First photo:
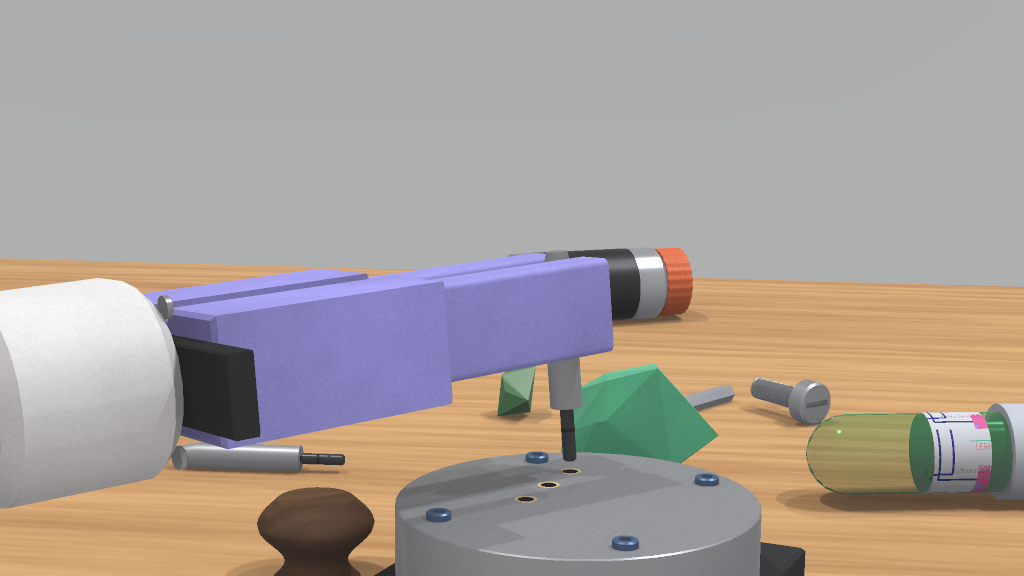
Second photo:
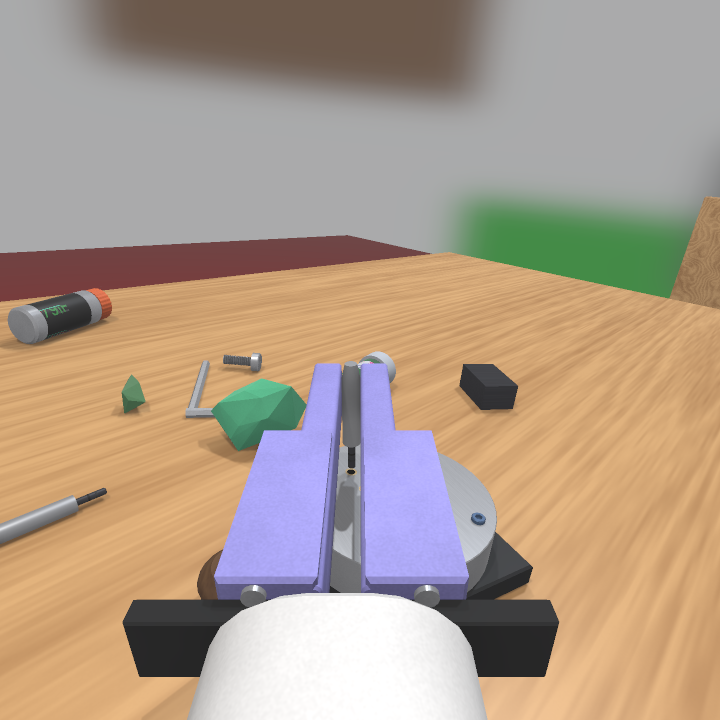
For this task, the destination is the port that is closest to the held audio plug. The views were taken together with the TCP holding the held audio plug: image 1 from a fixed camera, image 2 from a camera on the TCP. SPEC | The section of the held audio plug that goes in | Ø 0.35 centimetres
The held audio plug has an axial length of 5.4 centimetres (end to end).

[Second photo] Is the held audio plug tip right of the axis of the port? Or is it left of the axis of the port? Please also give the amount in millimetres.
Right, 0.1 mm

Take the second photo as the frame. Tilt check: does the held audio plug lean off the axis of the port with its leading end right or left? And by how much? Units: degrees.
Right, 4.7°

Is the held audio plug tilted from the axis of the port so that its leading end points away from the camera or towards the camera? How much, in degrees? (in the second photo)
Away, 1.9°

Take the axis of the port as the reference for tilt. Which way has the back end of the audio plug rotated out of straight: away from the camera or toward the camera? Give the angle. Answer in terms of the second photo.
Toward the camera, 1.9°

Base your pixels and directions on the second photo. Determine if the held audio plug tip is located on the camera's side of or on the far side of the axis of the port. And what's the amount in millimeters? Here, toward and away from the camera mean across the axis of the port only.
Camera's side, 0.2 mm
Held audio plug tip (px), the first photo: (569, 460)
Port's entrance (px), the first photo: (570, 471)
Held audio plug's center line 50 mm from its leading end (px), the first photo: (557, 266)
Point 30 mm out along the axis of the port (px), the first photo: (571, 356)
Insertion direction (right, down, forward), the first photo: [-0.01, 0.99, 0.17]
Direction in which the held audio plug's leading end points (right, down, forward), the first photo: [0.07, 0.99, 0.12]
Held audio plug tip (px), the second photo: (351, 467)
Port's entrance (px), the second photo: (351, 471)
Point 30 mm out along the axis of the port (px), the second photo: (356, 416)
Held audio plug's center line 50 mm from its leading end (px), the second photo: (350, 371)
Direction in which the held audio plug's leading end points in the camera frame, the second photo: [0.00, 0.91, 0.41]
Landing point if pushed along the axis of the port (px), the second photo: (351, 472)
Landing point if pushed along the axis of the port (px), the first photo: (569, 471)
